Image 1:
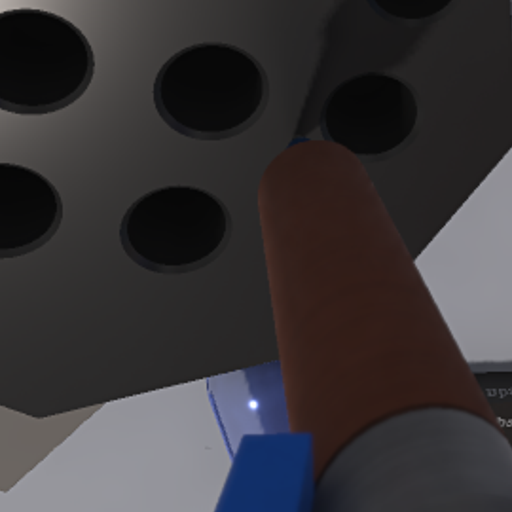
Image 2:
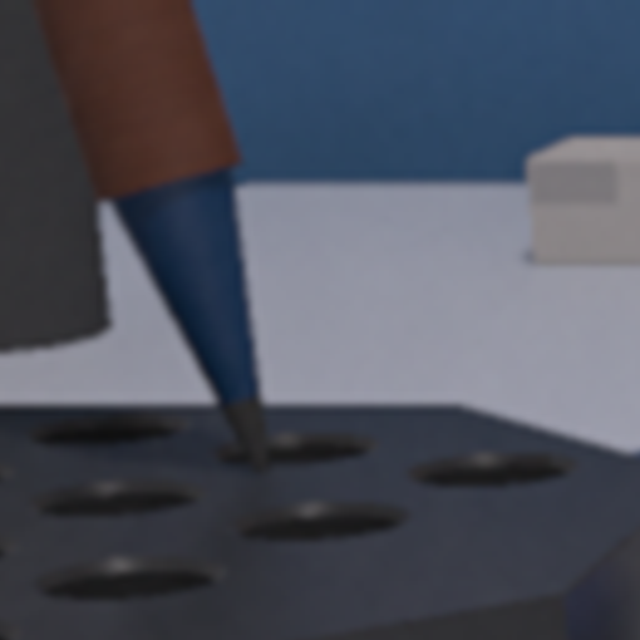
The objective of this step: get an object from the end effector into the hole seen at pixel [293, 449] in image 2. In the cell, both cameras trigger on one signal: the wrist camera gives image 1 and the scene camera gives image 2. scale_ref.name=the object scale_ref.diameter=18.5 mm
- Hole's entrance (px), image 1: (372, 118)
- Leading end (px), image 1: (297, 139)
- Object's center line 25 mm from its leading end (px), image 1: (308, 174)
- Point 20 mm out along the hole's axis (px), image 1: (385, 168)
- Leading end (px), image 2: (263, 471)
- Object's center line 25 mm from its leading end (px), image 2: (199, 273)
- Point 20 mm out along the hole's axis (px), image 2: (279, 291)
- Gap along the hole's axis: 0.4 mm
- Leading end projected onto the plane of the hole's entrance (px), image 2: (263, 474)
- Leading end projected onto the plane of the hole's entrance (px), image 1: (296, 138)
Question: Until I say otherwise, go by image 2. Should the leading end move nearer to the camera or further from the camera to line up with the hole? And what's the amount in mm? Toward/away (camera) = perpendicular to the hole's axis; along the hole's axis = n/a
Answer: Further, 15.2 mm
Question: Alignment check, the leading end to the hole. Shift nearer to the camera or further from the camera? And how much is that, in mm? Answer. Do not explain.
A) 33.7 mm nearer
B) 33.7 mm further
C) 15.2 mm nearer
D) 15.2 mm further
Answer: D
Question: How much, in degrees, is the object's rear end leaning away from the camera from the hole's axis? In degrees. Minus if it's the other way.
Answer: 9.0
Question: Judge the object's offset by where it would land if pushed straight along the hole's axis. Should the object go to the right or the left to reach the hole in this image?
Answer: The right
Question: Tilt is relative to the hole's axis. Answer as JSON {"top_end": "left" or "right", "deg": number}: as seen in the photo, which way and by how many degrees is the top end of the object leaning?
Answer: {"top_end": "left", "deg": 12.4}
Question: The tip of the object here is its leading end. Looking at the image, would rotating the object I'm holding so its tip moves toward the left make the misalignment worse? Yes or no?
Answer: No
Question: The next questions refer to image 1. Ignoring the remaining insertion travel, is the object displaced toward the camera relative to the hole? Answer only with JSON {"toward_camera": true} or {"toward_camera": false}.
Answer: {"toward_camera": false}
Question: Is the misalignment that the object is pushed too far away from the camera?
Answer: Yes
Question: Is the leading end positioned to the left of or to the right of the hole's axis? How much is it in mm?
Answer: Left, 15.7 mm
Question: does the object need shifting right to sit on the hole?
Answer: yes
